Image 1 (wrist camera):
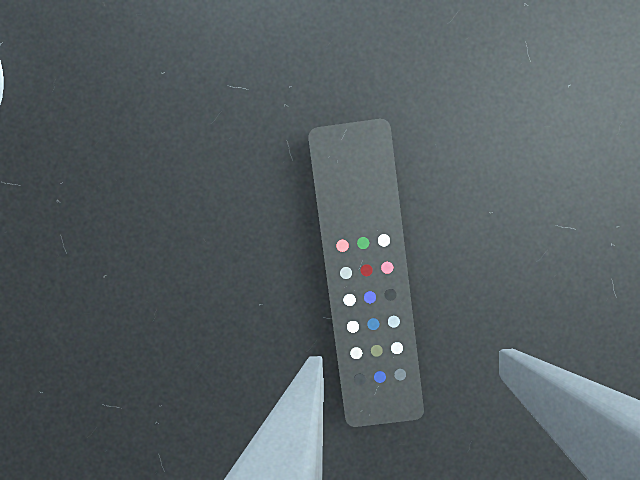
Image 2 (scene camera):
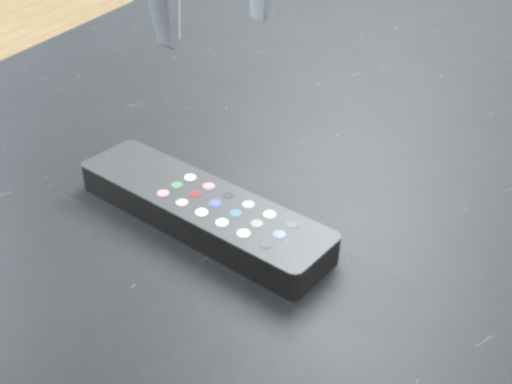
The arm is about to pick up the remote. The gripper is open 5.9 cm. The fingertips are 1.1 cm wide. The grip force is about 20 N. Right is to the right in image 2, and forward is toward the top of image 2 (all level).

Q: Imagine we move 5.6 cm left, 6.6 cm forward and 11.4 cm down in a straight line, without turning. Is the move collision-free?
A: No.
